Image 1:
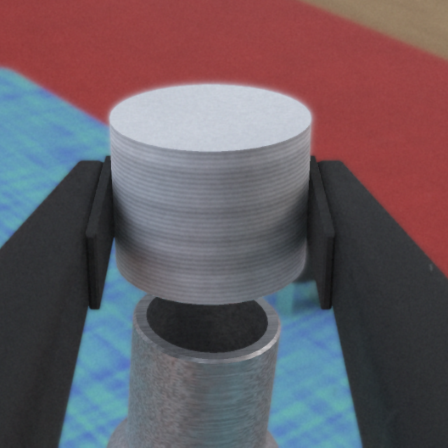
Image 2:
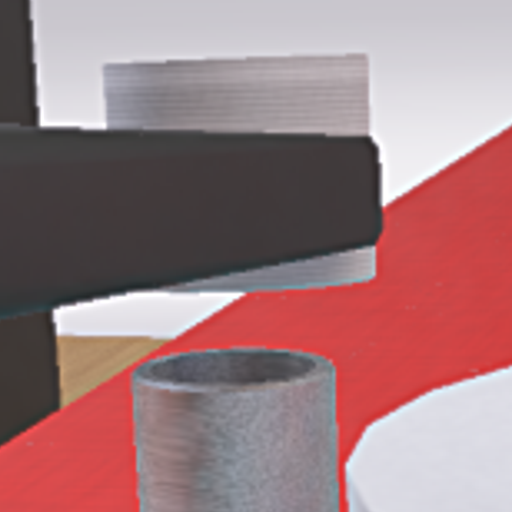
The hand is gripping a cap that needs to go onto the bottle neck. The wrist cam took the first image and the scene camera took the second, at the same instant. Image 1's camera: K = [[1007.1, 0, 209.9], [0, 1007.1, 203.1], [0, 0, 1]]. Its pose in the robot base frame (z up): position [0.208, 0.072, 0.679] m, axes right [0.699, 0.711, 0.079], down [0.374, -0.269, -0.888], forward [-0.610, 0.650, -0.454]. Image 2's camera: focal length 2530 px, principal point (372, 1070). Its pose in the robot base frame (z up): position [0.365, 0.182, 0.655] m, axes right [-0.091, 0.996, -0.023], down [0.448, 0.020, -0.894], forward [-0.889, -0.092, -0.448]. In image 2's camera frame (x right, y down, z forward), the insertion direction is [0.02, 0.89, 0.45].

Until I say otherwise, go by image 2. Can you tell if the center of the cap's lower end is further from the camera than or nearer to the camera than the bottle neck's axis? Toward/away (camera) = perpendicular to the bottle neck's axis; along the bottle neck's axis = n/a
Further

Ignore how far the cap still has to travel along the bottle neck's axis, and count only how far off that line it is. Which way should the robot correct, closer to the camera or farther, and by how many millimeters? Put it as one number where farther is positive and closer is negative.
-1.4 mm

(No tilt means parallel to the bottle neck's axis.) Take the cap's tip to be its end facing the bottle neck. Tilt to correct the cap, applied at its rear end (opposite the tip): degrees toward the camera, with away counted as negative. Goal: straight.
5°

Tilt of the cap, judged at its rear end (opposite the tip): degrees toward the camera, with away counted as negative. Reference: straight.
-5°
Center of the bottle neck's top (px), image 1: (207, 316)
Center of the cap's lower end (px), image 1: (210, 258)
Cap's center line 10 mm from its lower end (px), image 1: (210, 182)
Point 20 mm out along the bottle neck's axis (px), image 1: (221, 168)
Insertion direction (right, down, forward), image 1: [-0.08, 0.89, 0.45]
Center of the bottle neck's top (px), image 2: (232, 366)
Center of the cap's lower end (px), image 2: (246, 282)
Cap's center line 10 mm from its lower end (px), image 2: (240, 161)
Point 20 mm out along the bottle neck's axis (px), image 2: (221, 127)
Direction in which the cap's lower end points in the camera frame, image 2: [0.04, 0.93, 0.36]
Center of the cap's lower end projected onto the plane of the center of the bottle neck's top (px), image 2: (250, 363)
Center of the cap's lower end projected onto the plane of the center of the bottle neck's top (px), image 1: (205, 307)
